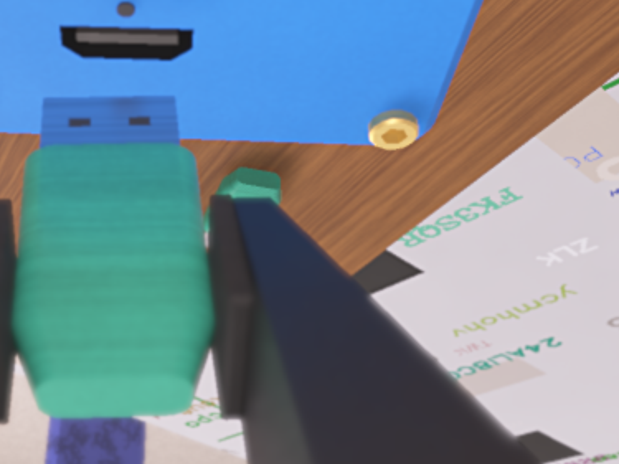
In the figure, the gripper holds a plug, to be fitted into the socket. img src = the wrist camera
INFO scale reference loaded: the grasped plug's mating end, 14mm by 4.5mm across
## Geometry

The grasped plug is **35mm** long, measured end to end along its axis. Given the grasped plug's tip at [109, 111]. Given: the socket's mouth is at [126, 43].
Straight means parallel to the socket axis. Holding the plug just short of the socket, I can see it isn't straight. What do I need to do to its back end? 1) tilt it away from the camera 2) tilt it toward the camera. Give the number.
1
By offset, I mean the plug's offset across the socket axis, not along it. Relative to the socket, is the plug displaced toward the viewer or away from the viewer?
Away from the viewer
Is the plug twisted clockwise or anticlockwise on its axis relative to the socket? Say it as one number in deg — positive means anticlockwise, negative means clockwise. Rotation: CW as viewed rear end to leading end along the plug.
-0.5
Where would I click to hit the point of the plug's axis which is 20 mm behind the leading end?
[111, 253]
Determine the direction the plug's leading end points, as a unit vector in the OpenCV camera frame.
[-0.02, -0.68, 0.74]
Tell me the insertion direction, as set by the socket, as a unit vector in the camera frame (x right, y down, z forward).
[0.06, -0.78, 0.62]
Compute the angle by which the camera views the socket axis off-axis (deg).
45.9 deg
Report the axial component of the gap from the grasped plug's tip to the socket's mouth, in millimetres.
8 mm
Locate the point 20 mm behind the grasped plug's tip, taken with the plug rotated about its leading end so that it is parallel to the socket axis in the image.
[95, 273]
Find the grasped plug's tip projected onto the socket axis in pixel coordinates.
[122, 97]
